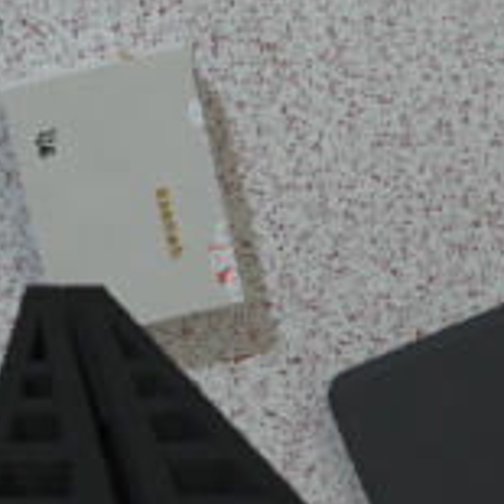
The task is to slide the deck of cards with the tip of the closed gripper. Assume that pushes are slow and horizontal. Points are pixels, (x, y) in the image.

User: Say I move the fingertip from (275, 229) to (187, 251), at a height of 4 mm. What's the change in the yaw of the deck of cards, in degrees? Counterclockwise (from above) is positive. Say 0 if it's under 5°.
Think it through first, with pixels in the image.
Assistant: In the image, it goes mostly left.
The center of mass is at (119, 190).
The push's line passes below the center of mass.
Pushing left, below the center of mass, turns it clockwise.
Answer: -17
